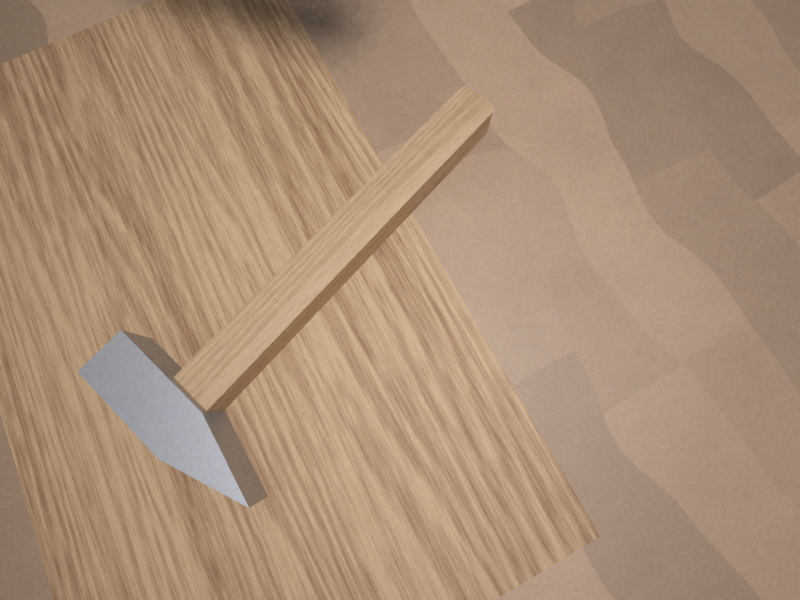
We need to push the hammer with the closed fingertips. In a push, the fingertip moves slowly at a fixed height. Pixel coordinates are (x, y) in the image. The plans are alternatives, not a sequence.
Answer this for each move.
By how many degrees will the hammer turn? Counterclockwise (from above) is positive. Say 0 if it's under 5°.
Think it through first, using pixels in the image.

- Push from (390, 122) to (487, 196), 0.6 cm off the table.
Center of mass: (195, 387)
Looking along the push, its line passes 18.3 cm left of the center of mass.
Pushing on the left turns it clockwise.
Answer: -18

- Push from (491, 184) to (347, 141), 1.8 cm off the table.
Center of mass: (195, 387)
Looking along the push, its line passes 15.4 cm right of the center of mass.
Pushing on the right turns it counterclockwise.
Answer: 20

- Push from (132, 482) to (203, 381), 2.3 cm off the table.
Center of mass: (195, 387)
Looking along the push, its line passes 0.6 cm right of the center of mass.
Pushing on the right turns it counterclockwise.
Answer: 23

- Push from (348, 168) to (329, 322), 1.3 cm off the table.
Center of mass: (195, 387)
Looking along the push, its line passes 6.4 cm left of the center of mass.
Pushing on the left turns it clockwise.
Answer: -29

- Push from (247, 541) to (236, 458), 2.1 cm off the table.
Center of mass: (195, 387)
Looking along the push, its line passes 1.8 cm right of the center of mass.
Pushing on the right turns it counterclockwise.
Answer: 16

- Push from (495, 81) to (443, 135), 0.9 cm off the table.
Center of mass: (195, 387)
The line of the push goes through the center of mass.
That leaves almost no lever to turn it.
Answer: 0

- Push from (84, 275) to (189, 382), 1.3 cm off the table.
Center of mass: (195, 387)
The line of the push goes through the center of mass.
That leaves almost no lever to turn it.
Answer: 0

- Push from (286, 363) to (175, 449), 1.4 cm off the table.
Center of mass: (195, 387)
Looking along the push, its line passes 2.0 cm left of the center of mass.
Pushing on the left turns it clockwise.
Answer: -23
